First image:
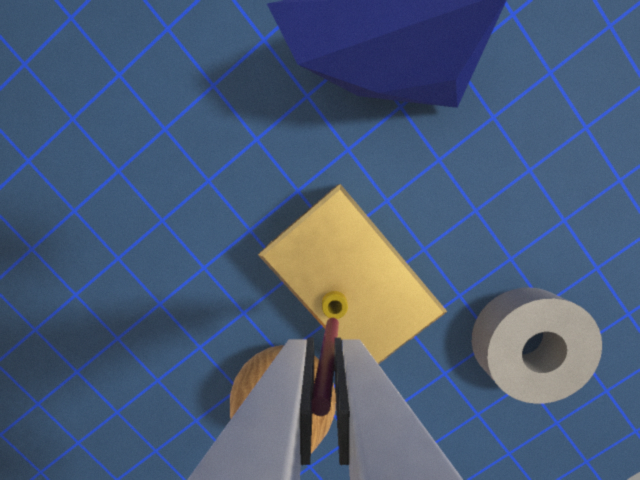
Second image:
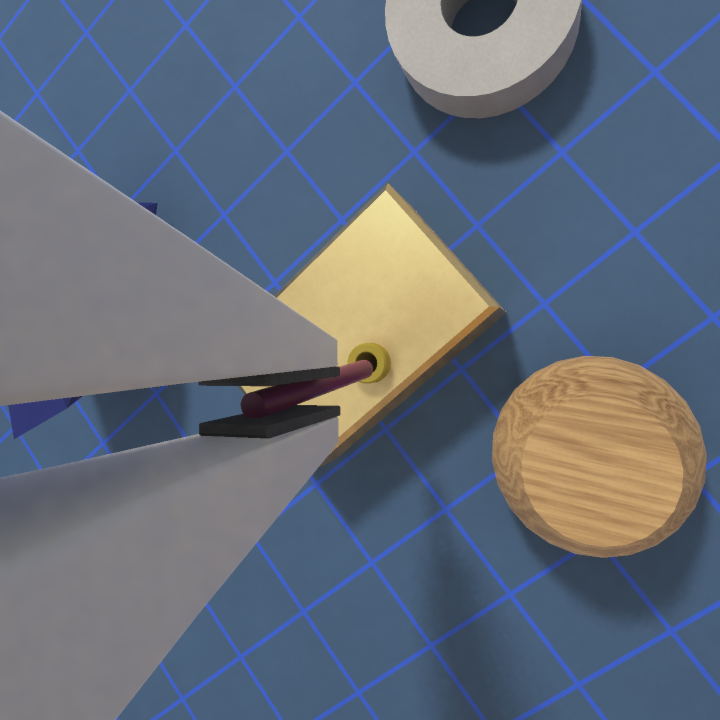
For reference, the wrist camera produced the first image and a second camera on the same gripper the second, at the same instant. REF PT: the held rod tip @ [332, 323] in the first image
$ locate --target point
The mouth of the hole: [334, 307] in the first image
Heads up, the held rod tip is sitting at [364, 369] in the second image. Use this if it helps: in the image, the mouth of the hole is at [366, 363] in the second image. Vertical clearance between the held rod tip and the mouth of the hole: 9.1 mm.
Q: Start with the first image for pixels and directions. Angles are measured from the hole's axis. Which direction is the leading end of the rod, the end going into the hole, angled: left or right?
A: right
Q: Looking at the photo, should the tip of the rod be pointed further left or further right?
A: It should be pointed further left.
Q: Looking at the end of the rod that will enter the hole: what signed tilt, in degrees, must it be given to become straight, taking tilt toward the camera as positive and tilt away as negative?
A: 4°
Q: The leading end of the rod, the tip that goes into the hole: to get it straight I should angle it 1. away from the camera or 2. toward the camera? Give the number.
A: 2
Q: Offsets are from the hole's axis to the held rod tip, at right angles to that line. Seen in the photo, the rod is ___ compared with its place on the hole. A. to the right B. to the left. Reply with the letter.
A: B
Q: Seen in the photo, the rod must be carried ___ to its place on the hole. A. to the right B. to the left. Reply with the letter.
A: A
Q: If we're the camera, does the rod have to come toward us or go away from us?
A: toward us
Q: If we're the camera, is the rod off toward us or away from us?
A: away from us
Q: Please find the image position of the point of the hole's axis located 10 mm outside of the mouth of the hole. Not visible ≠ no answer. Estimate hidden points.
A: [335, 318]
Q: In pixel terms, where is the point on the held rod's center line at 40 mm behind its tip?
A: [323, 386]
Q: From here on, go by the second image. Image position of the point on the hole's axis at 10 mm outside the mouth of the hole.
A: [352, 364]
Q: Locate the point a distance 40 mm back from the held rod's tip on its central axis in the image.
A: [276, 398]
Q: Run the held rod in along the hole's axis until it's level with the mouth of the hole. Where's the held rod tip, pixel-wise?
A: [375, 367]
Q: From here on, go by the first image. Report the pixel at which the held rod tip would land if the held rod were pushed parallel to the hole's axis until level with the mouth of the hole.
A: [332, 313]
